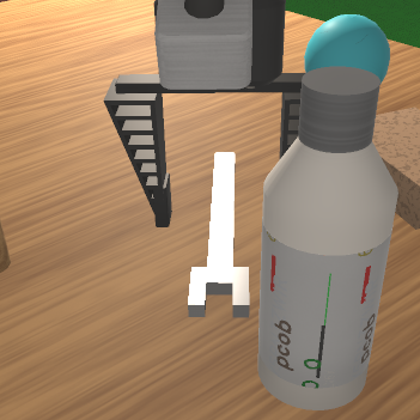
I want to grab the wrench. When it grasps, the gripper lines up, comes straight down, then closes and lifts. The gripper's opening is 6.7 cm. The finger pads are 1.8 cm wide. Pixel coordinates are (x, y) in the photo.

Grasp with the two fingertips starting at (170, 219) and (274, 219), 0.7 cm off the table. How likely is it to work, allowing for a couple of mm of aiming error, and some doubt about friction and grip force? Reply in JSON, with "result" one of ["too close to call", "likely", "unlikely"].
{"result": "too close to call"}
